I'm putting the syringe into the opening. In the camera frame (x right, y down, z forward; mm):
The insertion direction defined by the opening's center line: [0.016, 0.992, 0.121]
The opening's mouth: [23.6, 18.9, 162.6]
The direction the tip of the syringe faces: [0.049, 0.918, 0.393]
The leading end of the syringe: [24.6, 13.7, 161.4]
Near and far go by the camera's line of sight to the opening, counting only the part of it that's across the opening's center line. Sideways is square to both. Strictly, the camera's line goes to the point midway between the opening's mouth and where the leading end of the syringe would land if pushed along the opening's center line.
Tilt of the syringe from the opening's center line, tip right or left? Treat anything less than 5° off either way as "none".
none
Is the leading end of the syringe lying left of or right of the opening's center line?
Right
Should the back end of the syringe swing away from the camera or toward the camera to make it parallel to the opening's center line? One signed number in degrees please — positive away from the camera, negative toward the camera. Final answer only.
16
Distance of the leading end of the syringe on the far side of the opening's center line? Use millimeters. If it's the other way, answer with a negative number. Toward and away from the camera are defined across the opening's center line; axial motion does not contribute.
0
